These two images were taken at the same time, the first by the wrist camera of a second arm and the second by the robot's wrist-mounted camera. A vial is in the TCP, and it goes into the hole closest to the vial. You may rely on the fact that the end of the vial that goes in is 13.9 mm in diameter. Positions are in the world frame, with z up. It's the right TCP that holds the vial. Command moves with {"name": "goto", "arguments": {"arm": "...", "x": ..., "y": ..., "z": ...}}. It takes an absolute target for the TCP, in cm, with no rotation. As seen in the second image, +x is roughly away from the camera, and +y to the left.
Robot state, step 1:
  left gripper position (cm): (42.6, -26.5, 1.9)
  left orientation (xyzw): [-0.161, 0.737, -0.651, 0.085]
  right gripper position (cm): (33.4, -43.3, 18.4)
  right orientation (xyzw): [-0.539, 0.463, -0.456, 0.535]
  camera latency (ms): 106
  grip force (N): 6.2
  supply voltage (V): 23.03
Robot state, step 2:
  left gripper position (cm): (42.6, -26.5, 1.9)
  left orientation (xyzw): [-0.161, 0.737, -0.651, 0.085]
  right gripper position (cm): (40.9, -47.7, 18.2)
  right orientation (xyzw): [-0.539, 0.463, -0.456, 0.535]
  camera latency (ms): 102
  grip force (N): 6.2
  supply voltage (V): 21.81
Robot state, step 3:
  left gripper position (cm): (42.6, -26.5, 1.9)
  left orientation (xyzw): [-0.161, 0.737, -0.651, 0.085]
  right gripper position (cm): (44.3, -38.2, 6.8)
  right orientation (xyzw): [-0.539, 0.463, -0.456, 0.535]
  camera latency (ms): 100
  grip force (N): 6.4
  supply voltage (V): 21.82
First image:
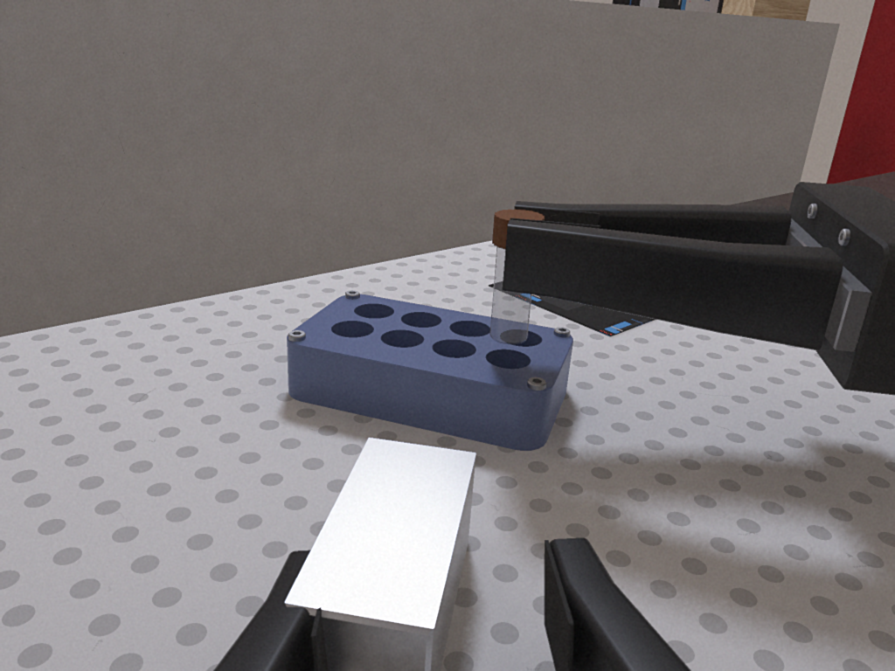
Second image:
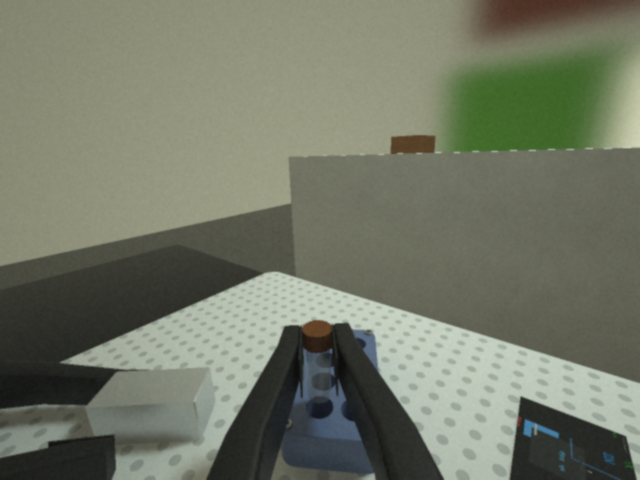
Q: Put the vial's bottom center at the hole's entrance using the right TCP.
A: {"name": "goto", "arguments": {"arm": "right", "x": 44.2, "y": -38.2, "z": 6.0}}

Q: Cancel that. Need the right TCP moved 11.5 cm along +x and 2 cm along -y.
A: {"name": "goto", "arguments": {"arm": "right", "x": 55.8, "y": -40.2, "z": 6.8}}

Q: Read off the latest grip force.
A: 6.4 N

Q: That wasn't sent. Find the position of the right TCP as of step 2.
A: (40.9, -47.7, 18.2)
